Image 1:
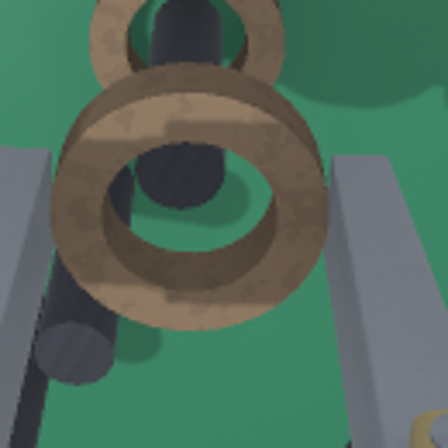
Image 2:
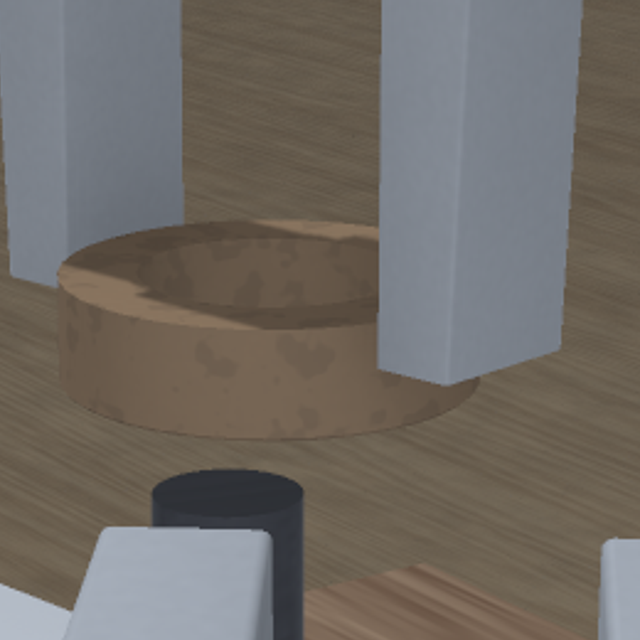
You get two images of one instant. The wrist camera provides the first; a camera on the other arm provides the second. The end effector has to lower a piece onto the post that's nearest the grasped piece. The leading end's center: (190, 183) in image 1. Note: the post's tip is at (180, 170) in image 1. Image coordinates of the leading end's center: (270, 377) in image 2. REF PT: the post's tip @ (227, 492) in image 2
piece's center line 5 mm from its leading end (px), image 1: (189, 204)
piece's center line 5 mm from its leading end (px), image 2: (270, 313)
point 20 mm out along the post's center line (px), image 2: (226, 235)
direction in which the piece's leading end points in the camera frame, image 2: [-0.01, 0.96, 0.26]
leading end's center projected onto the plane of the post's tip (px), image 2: (270, 486)
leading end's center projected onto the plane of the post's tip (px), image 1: (191, 148)
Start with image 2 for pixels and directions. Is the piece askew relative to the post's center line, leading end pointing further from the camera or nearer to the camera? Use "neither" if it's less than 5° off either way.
neither
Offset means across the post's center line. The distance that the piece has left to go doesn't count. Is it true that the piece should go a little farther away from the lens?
No
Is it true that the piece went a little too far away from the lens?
Yes
